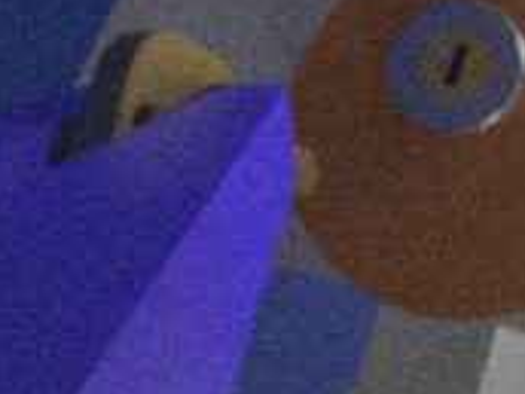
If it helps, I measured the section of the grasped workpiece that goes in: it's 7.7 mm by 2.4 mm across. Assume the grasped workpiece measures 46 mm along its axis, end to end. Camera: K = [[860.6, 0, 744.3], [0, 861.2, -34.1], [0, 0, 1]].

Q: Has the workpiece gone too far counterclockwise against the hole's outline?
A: Yes
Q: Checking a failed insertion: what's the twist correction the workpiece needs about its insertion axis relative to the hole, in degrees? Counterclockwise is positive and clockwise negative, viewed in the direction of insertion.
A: -15°
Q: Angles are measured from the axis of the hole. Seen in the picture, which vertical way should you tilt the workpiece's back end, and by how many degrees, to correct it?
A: Down, 4°
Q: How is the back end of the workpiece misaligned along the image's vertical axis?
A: Tilted up
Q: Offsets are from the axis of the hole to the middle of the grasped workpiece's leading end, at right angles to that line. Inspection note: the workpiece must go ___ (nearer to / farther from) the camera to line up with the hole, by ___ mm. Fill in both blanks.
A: Nearer to, 3.6 mm
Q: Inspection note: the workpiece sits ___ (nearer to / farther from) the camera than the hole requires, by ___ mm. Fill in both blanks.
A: Farther from, 3.6 mm
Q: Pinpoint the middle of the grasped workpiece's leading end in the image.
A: [308, 180]
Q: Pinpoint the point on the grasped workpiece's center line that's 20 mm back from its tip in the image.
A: [238, 158]
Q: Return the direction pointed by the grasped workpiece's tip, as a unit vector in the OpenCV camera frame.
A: [-0.04, 0.37, 0.93]
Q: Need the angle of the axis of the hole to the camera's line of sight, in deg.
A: 19
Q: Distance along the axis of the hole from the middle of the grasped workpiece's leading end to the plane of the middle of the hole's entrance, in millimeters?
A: 28.6 mm
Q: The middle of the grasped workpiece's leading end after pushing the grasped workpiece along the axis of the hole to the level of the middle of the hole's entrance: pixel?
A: [378, 189]
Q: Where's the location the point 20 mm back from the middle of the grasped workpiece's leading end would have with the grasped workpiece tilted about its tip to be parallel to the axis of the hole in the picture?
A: [237, 172]
